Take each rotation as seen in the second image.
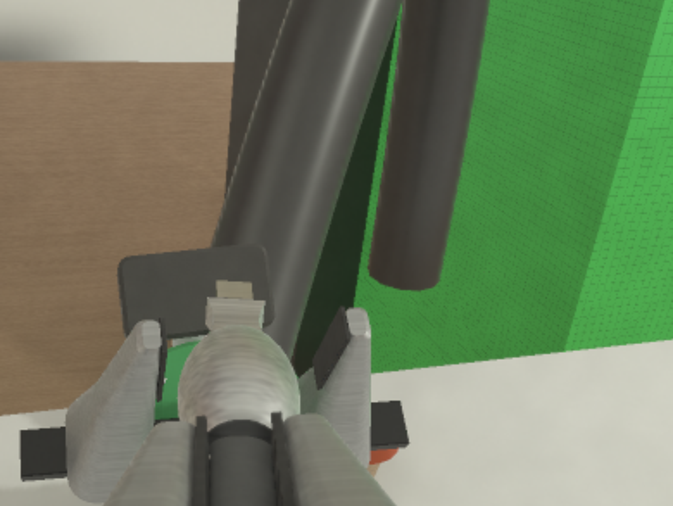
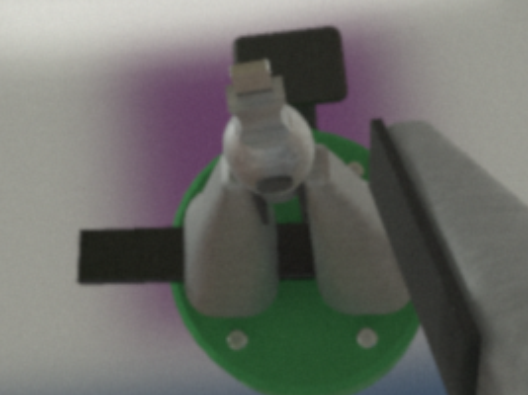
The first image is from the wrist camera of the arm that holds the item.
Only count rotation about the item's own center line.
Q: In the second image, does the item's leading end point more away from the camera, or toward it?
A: Toward

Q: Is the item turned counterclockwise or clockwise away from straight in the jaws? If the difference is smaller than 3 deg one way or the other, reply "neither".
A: Counterclockwise
